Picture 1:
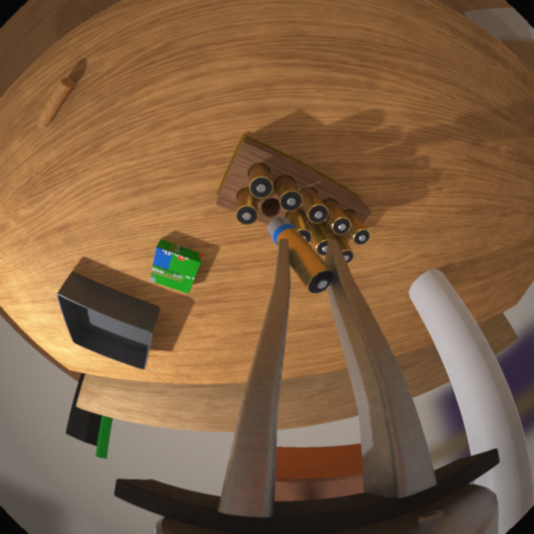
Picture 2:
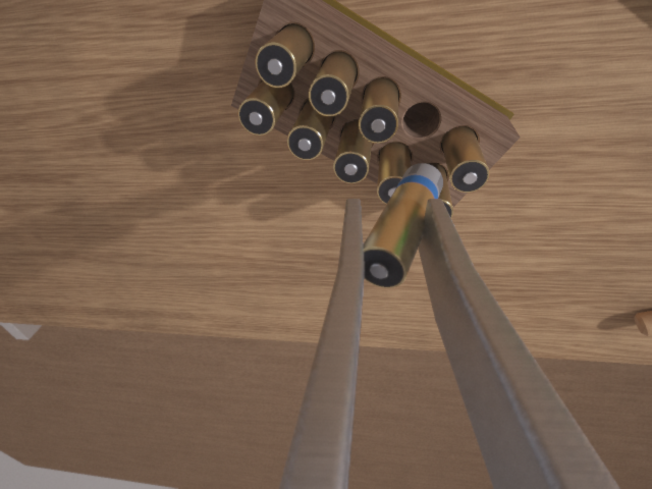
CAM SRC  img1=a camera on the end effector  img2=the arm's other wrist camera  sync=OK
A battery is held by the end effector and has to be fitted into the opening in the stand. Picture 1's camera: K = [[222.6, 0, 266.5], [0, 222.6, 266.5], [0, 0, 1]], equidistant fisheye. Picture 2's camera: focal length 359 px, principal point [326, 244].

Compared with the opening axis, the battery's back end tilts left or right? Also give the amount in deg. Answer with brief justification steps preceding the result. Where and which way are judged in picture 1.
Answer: Tip at [278, 227]
50 mm back along its center line: [321, 282]
If it were straight, that would be at [290, 287]
The difference has a component of 31.6 px right
At about 2.32 px/mm, that's 31.6 / 2.32 = 13.6 mm
Its back end leans asin(13.6 / 50) = 16° that way, so its tip points left
=> right, 16°

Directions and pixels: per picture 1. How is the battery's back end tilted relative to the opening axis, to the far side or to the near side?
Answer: far side

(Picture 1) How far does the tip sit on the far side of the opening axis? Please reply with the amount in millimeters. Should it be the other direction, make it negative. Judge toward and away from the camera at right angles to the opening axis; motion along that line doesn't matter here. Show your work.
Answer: Picture 1: tip at [278, 227], opening at [271, 207]
Picture 2: tip at [423, 181], opening at [421, 121]
Let g be the gap along the axis, d the offset away from picture 1's camera, and s the offset to the right in picture 1
s ≈ 1.5 mm
In picture 1 it looks 12.1 mm out along the axis: 0.44 g + 0.9 d - 0.01 s = 12.1
In picture 2 it looks 20.6 mm out along the axis: 0.37 g - 0.92 d - 0.09 s = 20.6
Solving: g = 40.4 mm, d = -6.3 mm
=> -6.3

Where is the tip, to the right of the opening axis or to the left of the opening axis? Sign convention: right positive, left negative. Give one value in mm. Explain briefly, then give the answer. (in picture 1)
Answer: Tip at [278, 227], opening at [271, 207]
Gap along the axis ≈ 40.5 mm
Pushed straight in, it lands at [272, 200]
Its miss has a component of 2.0 px right
Scale that way ≈ 1.32 px/mm
Offset = 2.0 / 1.32 = 1.5 mm
=> 1.5

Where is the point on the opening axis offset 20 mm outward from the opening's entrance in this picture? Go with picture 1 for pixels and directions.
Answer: [274, 220]

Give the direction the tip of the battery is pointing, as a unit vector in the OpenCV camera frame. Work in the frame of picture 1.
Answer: [-0.34, -0.61, 0.71]

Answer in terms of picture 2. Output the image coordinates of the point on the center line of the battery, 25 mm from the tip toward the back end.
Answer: [404, 218]

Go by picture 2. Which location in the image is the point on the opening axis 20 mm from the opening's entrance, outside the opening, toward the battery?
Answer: [423, 140]

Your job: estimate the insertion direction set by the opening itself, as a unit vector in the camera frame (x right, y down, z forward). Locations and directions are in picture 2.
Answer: [0.15, -0.64, 0.75]

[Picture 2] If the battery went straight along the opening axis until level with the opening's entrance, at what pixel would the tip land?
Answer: [418, 134]

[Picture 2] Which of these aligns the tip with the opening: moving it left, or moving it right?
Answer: right

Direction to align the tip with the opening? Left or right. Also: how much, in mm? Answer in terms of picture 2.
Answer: right, 2.0 mm
